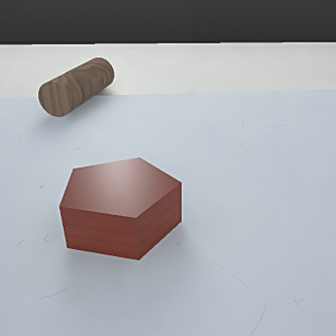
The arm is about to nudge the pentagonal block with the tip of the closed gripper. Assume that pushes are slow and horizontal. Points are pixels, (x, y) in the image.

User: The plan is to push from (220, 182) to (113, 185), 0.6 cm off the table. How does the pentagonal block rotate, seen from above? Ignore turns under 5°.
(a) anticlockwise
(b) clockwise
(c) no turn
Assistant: a
